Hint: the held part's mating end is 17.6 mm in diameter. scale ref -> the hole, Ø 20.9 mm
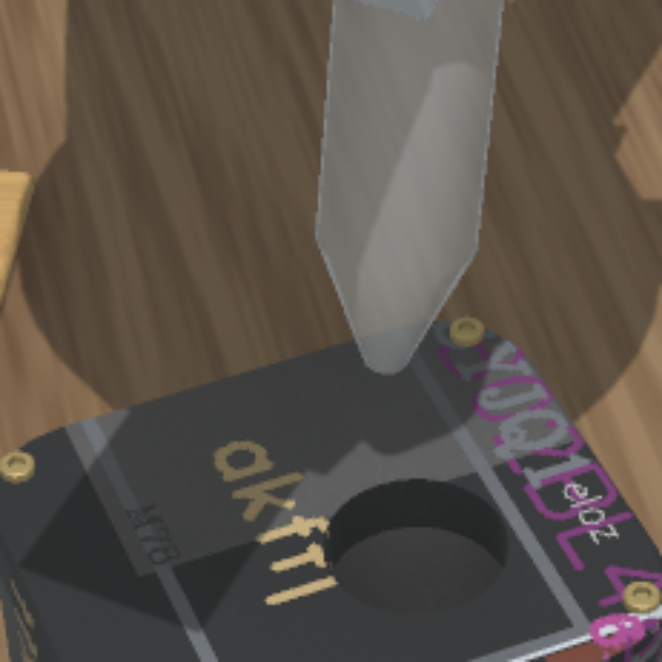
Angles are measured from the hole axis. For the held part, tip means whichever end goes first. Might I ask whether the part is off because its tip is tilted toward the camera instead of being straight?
Yes
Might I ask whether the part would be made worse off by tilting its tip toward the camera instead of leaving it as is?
Yes
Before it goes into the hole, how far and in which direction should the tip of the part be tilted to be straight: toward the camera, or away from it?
12° away from the camera
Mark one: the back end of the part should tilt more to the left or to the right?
left
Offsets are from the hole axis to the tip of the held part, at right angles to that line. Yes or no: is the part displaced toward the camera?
No
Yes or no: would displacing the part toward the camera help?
Yes
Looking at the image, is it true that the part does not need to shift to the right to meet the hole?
No
